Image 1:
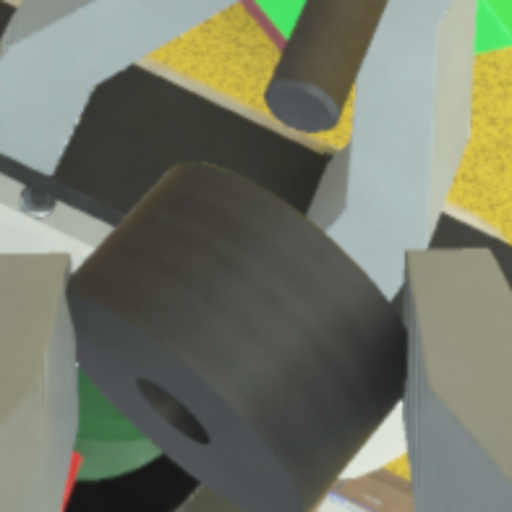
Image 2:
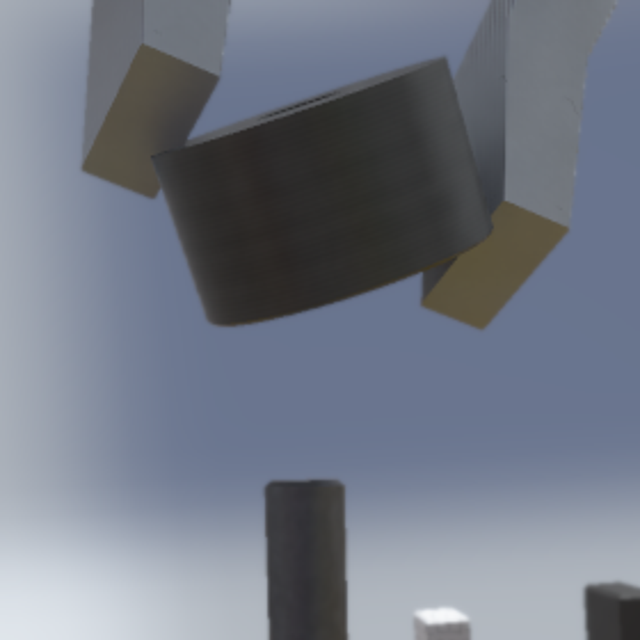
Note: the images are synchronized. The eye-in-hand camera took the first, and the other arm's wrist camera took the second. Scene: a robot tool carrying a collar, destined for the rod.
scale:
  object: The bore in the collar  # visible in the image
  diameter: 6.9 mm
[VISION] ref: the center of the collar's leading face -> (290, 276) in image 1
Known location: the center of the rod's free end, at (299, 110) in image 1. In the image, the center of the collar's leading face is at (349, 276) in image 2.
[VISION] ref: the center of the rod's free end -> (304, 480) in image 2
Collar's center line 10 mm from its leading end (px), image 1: (203, 376)
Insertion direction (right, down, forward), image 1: [0.34, -0.75, 0.58]
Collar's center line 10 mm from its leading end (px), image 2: (310, 150)
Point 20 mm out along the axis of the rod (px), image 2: (297, 219)
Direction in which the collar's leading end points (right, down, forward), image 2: [0.30, 0.89, 0.35]
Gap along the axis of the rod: 16 mm
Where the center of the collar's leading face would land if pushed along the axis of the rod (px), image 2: (354, 478)
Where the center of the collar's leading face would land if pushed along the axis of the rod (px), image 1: (356, 114)
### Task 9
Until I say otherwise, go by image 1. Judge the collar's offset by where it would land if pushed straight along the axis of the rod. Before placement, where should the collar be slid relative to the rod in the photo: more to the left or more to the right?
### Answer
It should be slid more to the left.
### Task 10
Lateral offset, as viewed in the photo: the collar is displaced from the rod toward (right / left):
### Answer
Right
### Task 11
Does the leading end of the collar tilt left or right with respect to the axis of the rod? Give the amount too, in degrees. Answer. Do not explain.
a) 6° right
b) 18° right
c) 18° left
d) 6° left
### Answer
b
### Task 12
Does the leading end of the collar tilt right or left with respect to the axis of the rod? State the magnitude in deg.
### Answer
Right, 18°
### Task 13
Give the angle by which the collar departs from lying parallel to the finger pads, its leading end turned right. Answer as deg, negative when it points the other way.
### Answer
+39
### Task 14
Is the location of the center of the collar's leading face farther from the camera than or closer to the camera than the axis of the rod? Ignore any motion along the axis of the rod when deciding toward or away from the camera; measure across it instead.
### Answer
Closer
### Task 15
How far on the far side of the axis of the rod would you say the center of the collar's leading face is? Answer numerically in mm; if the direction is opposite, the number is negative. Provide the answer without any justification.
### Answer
-2
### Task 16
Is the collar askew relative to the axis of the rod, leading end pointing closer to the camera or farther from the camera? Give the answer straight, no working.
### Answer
Closer
